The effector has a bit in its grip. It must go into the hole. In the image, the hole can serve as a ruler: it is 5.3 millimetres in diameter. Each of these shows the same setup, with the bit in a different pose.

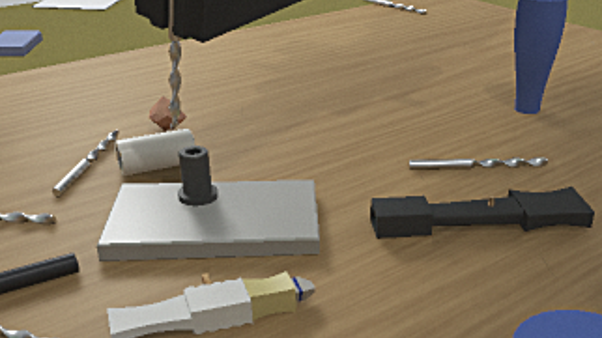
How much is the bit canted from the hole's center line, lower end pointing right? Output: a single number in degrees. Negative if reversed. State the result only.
-6
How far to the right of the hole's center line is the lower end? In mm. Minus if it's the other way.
-5.5
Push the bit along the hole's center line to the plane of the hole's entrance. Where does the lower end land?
[176, 143]
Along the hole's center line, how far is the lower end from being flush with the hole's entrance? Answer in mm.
7.1 mm

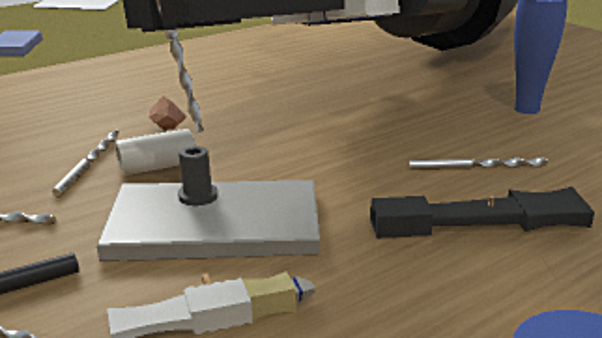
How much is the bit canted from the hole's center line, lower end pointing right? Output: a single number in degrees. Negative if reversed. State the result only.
+10
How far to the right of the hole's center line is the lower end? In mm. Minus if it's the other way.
+3.2
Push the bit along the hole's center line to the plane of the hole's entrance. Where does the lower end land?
[201, 147]
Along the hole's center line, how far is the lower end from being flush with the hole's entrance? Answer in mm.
6.0 mm

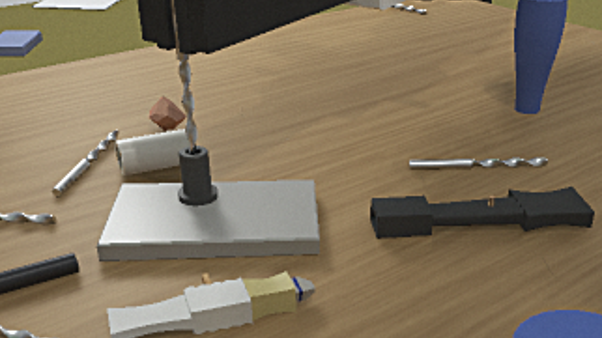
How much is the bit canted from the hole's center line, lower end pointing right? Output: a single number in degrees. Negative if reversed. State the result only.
0
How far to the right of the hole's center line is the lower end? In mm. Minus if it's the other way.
0.0
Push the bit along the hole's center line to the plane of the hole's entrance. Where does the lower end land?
[193, 151]
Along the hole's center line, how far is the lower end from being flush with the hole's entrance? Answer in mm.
0.1 mm

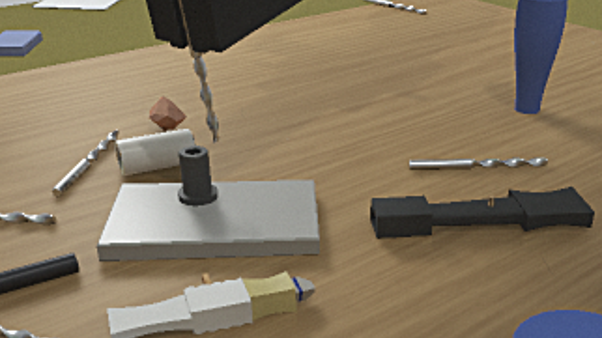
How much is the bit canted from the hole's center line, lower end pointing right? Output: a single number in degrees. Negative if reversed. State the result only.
+7
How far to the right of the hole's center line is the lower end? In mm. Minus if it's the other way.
+8.5
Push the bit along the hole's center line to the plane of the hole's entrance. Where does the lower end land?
[216, 142]
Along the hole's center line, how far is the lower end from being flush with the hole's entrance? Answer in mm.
0.9 mm

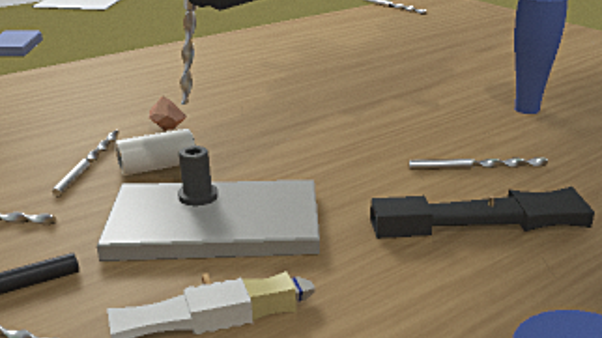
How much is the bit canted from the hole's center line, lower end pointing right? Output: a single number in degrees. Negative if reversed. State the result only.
-9
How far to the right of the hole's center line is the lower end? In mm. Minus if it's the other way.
-1.1
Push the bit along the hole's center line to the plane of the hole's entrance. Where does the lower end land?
[190, 150]
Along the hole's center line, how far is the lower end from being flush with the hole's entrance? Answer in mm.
17.8 mm

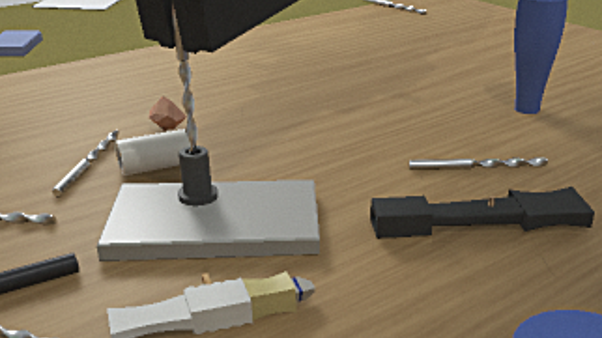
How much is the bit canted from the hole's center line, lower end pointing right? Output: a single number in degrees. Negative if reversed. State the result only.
0
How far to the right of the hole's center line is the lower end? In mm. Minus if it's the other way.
+0.1
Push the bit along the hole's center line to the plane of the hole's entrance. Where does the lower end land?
[193, 151]
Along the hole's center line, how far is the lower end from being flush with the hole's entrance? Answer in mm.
0.2 mm

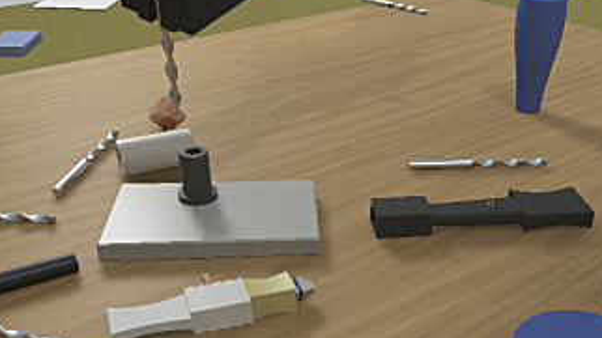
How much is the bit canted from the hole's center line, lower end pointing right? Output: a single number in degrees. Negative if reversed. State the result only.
+1
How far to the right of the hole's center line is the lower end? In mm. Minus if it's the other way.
-4.1
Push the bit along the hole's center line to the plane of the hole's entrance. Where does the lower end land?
[181, 145]
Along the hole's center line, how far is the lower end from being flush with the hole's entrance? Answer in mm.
12.2 mm

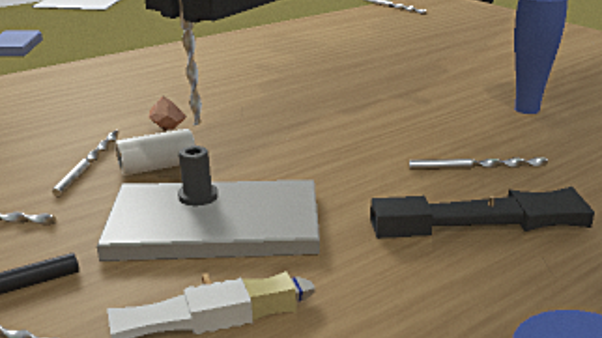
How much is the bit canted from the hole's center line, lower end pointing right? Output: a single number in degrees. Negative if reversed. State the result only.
0
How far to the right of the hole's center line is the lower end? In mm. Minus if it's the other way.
+2.4
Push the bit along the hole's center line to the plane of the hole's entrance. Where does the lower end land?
[200, 150]
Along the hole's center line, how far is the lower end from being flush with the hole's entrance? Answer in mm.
10.4 mm
